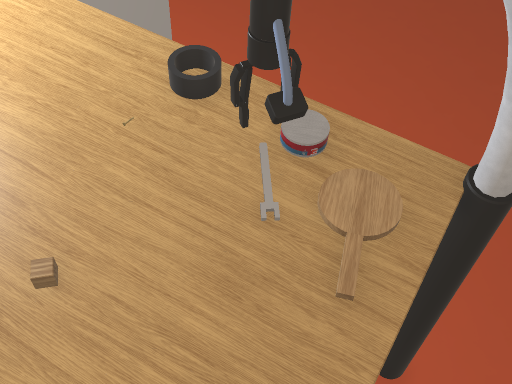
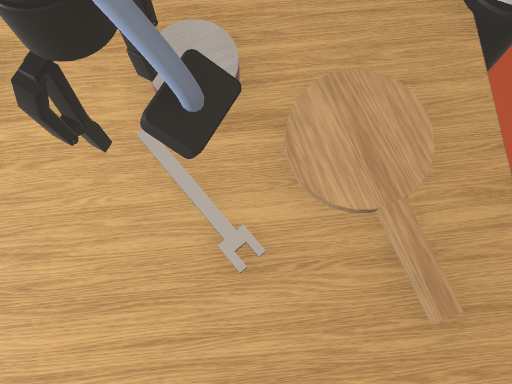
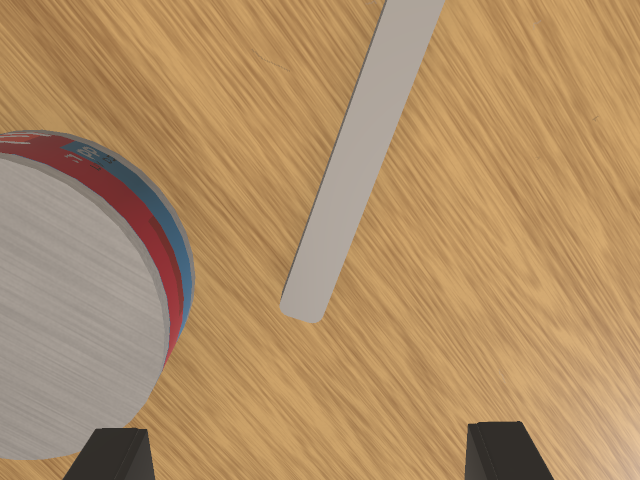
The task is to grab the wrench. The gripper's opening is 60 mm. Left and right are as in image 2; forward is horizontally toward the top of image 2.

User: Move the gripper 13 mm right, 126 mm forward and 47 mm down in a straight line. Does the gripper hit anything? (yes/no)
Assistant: no
